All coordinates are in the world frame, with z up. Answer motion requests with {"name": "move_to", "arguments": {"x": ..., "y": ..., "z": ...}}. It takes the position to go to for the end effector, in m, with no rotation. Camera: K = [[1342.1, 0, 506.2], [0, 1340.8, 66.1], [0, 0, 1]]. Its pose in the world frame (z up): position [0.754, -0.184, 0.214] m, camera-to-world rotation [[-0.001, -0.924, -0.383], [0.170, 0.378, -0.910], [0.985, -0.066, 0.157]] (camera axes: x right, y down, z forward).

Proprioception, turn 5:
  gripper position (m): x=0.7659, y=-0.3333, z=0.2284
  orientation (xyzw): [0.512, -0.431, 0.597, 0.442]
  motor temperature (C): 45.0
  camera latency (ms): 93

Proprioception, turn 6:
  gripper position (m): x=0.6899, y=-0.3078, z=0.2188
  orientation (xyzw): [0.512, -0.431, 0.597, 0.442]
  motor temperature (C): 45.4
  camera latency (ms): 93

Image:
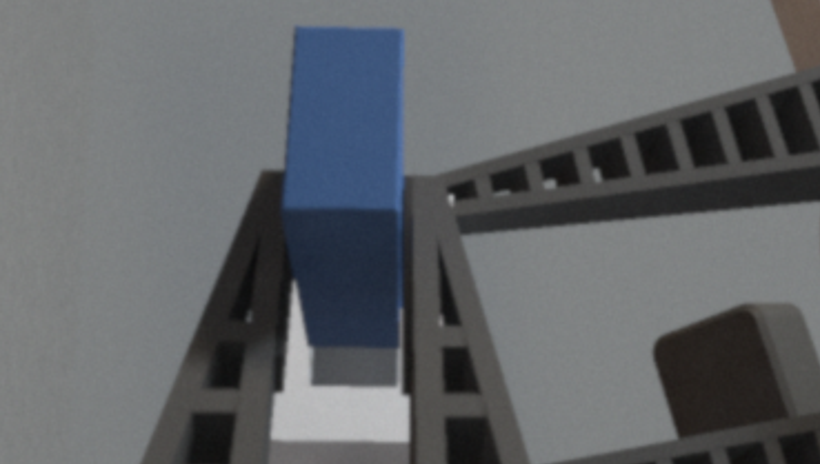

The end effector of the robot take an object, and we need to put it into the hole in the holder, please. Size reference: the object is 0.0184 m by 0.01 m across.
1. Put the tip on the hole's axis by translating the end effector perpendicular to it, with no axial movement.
{"name": "move_to", "arguments": {"x": 0.6910, "y": -0.3092, "z": 0.2190}}

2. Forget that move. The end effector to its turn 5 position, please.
{"name": "move_to", "arguments": {"x": 0.7659, "y": -0.3333, "z": 0.2284}}

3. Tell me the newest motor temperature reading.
45.4 C
